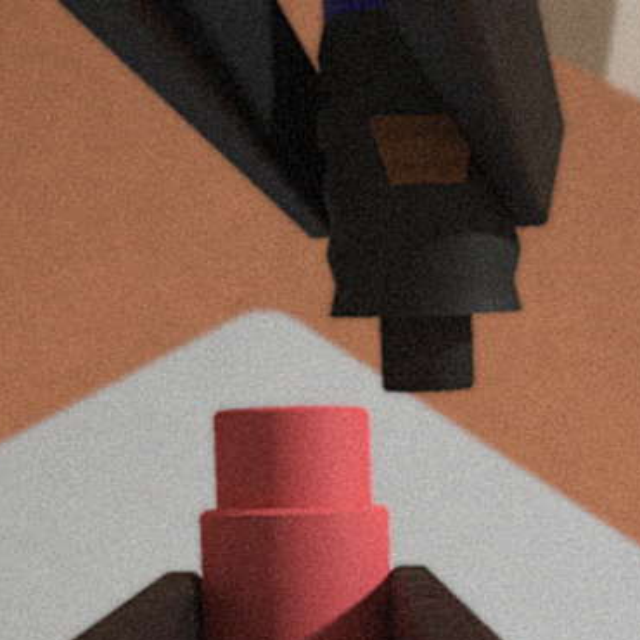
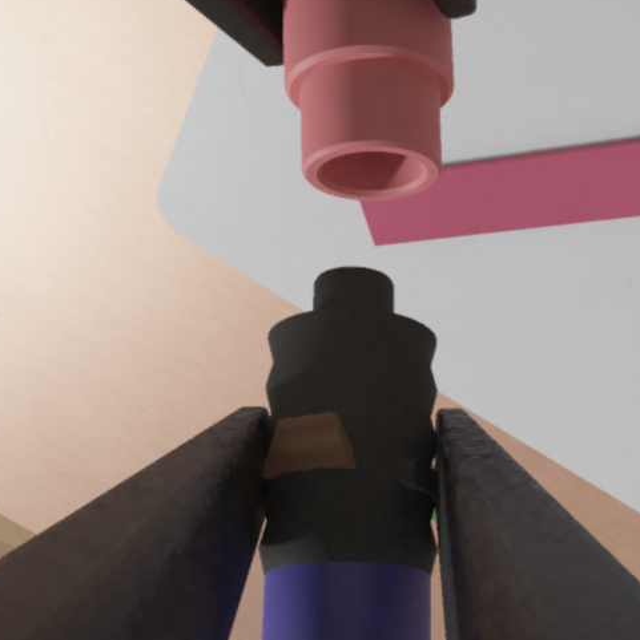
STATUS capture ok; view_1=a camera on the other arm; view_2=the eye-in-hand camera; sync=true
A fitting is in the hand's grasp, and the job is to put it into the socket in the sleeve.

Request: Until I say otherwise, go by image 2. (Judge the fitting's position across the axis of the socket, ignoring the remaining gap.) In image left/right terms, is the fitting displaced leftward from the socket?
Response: Yes
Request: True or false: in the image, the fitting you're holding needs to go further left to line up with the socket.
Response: False
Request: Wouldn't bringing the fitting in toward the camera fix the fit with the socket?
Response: Yes
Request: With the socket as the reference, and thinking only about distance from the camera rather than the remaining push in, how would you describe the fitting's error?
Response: Further from the camera than the target
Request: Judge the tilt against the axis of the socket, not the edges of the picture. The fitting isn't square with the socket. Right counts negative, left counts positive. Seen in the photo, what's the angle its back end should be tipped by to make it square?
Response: -2°
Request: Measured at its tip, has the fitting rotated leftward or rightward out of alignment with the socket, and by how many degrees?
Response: Rightward, 2°
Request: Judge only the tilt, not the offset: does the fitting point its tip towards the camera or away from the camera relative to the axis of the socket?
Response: Away
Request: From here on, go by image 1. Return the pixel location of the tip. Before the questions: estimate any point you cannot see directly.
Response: [428, 389]
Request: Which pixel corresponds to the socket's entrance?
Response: [290, 410]
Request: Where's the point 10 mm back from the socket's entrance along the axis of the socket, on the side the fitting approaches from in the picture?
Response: [287, 294]
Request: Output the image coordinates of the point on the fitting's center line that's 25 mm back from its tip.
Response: [419, 133]
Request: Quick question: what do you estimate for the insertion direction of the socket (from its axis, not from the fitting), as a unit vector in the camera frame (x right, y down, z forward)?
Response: [0.02, 1.00, 0.09]
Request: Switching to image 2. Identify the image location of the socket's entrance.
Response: [372, 175]
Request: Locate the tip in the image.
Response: [354, 283]
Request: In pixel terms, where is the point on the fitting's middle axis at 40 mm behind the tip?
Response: [347, 620]
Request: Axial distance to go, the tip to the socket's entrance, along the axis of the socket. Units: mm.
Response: 2.8 mm
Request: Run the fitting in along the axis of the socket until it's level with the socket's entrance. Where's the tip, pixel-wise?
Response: [353, 260]
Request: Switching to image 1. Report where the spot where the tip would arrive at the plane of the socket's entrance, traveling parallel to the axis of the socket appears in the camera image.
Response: [429, 417]
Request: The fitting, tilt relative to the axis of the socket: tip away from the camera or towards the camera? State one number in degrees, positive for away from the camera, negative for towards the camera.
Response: +7
